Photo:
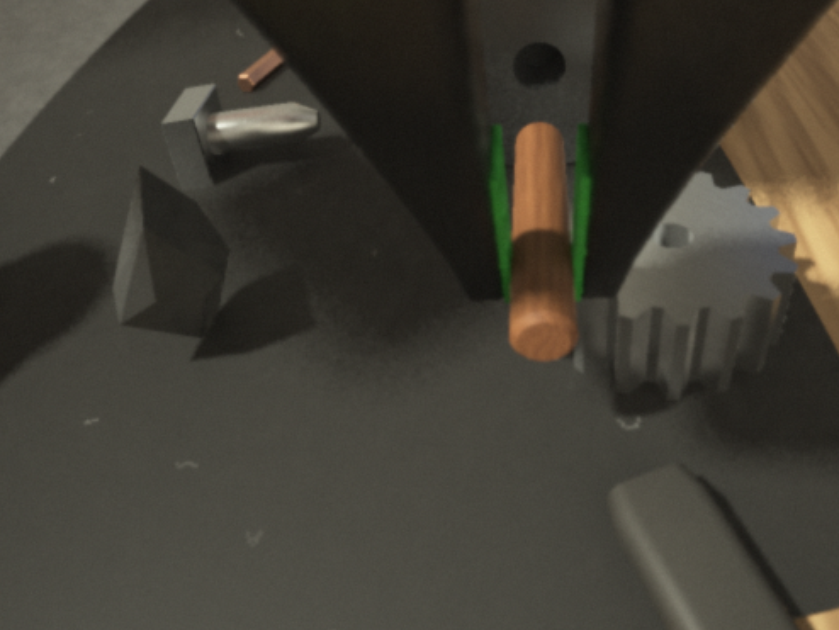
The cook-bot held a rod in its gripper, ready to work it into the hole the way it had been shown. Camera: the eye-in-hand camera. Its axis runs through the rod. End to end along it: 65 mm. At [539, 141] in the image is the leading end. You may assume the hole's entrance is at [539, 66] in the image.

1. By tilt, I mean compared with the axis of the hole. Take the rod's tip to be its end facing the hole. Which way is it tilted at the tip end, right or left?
right
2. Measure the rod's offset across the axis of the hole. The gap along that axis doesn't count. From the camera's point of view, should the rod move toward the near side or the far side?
Toward the near side.
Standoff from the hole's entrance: 0.033 m
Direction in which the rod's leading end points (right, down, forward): [-0.06, -0.63, 0.78]
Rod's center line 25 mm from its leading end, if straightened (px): [544, 203]
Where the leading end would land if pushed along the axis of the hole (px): [535, 80]
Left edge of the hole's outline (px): [512, 68]
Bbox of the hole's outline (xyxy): [512, 42, 565, 90]
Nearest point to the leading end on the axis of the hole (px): [544, 125]
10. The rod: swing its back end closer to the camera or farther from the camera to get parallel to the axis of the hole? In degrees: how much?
2° farther
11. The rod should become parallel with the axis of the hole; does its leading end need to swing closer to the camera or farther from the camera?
Closer
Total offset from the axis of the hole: 0.004 m
